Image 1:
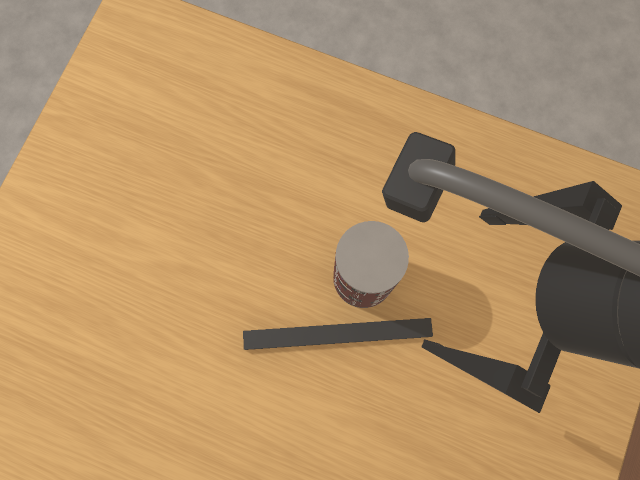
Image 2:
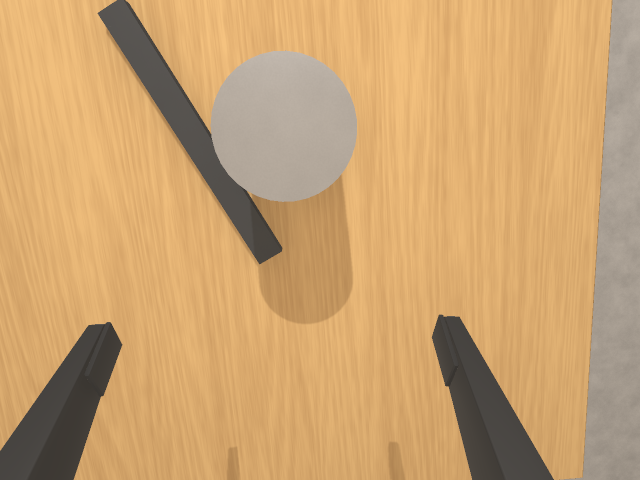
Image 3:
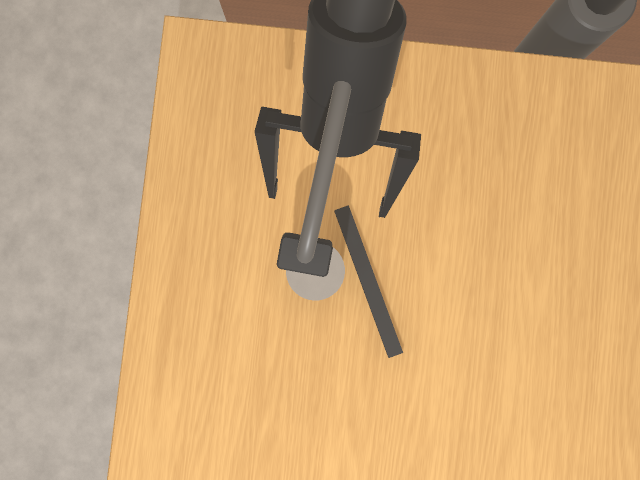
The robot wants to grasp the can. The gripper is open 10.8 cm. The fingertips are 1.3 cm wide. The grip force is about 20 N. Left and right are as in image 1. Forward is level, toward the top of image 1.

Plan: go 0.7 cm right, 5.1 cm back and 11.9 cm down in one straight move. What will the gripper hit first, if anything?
Nothing
